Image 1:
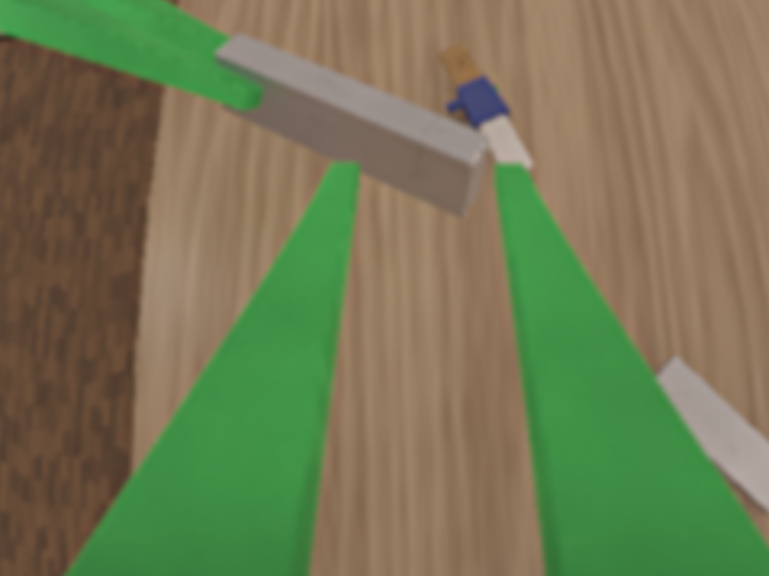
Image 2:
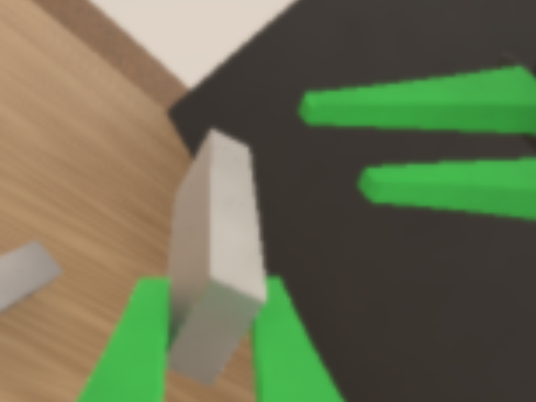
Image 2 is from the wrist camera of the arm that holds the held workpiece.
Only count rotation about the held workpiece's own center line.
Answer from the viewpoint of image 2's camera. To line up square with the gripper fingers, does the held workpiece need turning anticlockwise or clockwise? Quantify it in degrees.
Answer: 27° anticlockwise
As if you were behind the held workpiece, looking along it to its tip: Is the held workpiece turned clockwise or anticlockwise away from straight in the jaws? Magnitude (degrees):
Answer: 27° clockwise
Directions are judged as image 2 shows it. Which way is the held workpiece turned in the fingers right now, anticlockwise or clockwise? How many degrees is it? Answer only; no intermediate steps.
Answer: 27° clockwise
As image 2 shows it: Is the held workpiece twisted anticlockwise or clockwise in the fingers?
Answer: Clockwise
